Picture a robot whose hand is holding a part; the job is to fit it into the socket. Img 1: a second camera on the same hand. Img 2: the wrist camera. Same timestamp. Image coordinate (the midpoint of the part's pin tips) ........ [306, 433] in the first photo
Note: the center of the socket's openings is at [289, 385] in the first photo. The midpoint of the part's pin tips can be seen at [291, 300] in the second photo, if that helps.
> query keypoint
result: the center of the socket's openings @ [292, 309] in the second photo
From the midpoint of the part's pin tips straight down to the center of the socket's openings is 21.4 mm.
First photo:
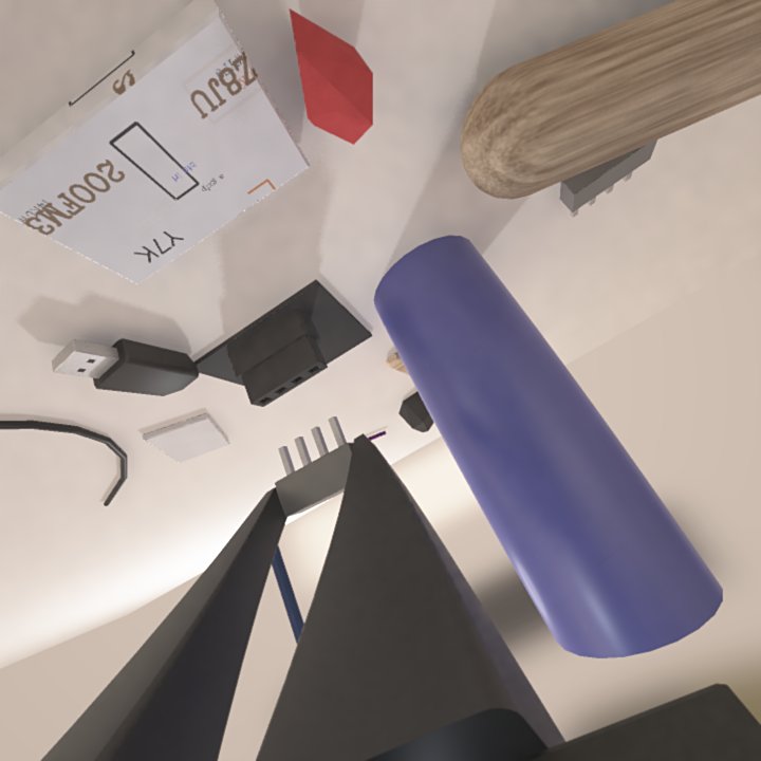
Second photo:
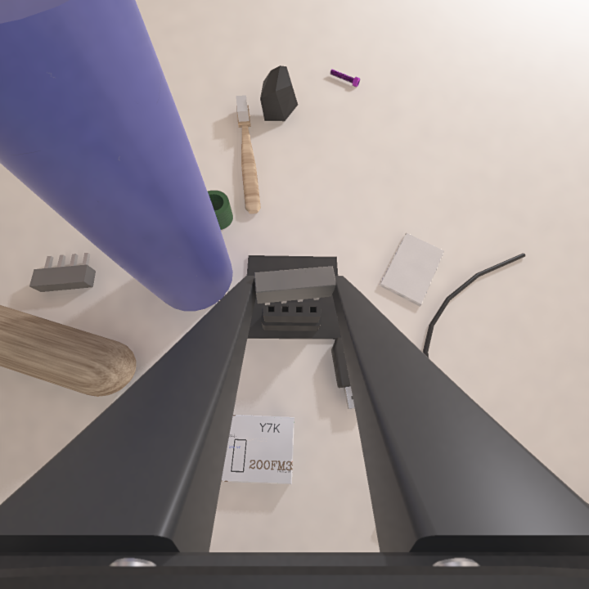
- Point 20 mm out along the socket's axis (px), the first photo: [307, 431]
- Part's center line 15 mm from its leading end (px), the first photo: [320, 472]
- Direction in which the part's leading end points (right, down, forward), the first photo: [-0.39, -0.86, 0.33]
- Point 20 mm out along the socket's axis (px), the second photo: [293, 295]
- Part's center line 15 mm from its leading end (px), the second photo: [294, 287]
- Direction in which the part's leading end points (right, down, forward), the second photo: [-0.07, 0.38, 0.92]
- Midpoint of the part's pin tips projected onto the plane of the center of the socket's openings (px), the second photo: [290, 313]
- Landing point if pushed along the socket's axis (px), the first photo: [286, 383]
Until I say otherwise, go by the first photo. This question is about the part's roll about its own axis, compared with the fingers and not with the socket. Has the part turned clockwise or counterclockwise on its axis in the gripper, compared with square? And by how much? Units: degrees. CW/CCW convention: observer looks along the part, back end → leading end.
8 degrees counterclockwise
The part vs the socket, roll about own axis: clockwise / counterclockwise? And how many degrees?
8 degrees counterclockwise
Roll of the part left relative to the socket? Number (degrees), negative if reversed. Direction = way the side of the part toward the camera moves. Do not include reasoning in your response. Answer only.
8
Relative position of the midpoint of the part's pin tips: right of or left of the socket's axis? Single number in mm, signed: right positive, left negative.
-1
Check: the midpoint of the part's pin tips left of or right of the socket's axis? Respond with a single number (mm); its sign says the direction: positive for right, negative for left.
-1
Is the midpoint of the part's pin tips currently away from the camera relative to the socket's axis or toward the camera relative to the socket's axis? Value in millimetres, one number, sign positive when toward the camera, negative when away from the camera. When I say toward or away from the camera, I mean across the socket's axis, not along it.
3
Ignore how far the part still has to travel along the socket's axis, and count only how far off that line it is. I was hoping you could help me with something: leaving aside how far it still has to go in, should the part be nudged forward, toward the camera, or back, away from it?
back
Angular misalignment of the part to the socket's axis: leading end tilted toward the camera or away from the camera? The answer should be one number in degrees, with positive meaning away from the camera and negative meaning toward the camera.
-1
